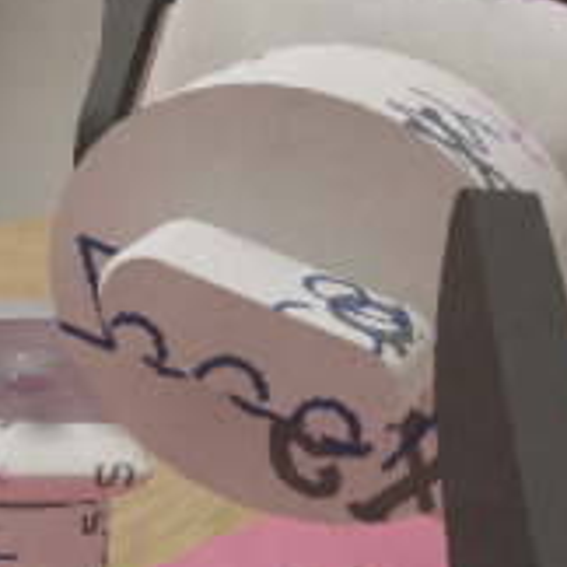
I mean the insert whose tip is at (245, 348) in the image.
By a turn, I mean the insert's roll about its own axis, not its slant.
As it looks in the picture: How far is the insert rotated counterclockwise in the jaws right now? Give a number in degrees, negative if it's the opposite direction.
-17
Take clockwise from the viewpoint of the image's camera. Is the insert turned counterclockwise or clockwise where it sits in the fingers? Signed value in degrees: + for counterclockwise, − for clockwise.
-17
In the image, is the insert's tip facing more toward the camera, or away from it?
Toward
